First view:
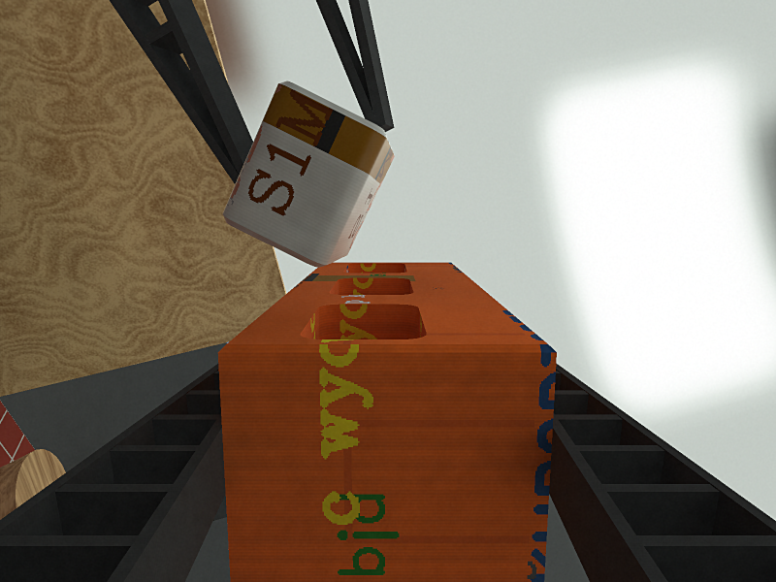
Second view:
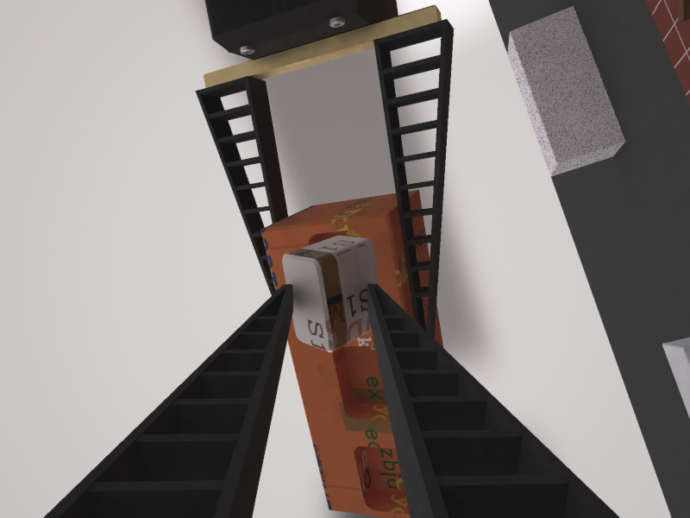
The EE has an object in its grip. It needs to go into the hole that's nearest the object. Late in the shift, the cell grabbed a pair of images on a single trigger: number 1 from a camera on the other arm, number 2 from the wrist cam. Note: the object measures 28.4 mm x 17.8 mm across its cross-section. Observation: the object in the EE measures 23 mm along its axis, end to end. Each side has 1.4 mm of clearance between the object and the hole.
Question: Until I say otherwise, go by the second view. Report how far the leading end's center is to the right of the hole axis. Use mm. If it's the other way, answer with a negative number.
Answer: 12.3

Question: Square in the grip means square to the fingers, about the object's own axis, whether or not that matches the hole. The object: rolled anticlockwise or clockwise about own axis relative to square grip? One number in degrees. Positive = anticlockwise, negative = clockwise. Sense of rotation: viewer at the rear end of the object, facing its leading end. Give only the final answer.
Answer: 13

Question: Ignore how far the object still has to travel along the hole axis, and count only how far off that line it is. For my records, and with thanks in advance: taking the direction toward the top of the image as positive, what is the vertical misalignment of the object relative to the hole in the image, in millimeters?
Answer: +4.8 mm

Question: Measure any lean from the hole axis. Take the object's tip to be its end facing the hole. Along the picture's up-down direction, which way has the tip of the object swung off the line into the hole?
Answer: Upward

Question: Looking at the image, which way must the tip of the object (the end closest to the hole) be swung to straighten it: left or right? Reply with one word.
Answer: left

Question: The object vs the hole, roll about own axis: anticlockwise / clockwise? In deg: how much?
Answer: 4° clockwise

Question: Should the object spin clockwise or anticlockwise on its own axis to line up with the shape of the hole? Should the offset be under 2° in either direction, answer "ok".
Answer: Anticlockwise
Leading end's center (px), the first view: (290, 241)
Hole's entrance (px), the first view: (366, 319)
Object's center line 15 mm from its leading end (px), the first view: (327, 162)
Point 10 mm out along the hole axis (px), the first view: (365, 264)
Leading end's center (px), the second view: (360, 279)
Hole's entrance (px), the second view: (340, 274)
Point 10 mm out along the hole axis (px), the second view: (330, 283)
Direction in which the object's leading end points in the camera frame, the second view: [0.72, -0.30, 0.62]
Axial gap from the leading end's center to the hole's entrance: 14.3 mm
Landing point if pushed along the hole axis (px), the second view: (374, 265)
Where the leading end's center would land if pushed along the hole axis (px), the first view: (293, 321)

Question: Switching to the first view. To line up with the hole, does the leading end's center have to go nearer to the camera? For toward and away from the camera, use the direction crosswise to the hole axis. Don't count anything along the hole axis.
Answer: No

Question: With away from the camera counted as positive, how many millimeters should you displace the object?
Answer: 0.7 mm
